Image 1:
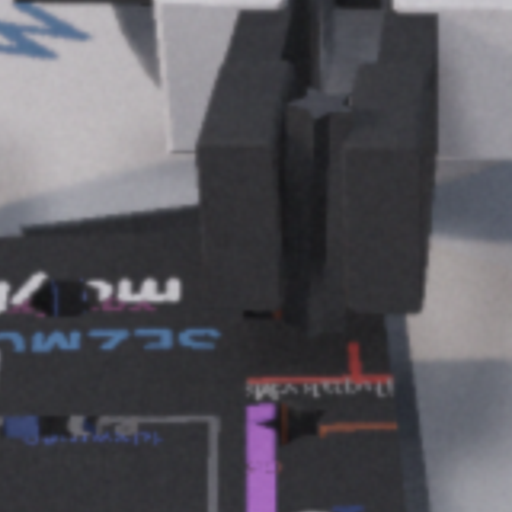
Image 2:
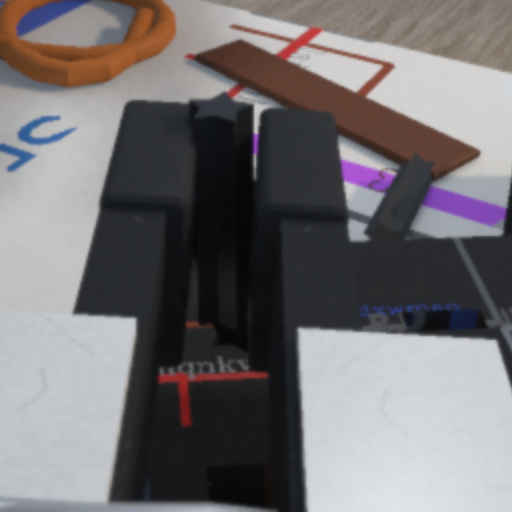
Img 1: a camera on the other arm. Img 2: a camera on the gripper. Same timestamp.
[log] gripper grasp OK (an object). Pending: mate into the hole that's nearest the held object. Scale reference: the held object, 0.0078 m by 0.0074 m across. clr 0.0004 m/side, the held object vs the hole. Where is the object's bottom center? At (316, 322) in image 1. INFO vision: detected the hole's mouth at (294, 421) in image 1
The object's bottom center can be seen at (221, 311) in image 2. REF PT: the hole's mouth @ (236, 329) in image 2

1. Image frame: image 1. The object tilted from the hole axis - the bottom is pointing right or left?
Left
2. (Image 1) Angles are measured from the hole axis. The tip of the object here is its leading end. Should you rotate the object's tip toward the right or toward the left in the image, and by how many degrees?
Toward the right, 2°
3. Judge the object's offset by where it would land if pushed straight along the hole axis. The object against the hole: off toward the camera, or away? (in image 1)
away
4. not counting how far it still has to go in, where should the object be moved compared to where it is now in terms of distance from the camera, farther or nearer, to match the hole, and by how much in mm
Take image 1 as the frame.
nearer, 7.6 mm
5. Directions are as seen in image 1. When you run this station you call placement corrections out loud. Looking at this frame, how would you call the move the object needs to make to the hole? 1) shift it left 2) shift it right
1
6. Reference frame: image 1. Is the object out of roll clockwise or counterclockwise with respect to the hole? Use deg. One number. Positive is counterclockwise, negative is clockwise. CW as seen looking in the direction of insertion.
3
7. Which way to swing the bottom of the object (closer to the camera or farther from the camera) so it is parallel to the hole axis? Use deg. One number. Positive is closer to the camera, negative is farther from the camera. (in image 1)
1
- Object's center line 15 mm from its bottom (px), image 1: (319, 214)
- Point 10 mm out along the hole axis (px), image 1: (293, 352)
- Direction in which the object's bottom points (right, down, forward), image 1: [-0.05, 0.79, 0.61]
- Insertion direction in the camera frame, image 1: [-0.01, 0.79, 0.61]
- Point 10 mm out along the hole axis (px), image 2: (238, 270)
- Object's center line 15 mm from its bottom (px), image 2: (220, 211)
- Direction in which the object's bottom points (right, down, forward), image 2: [0.01, 0.92, 0.39]
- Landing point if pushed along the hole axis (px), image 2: (220, 368)
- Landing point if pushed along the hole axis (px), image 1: (316, 386)
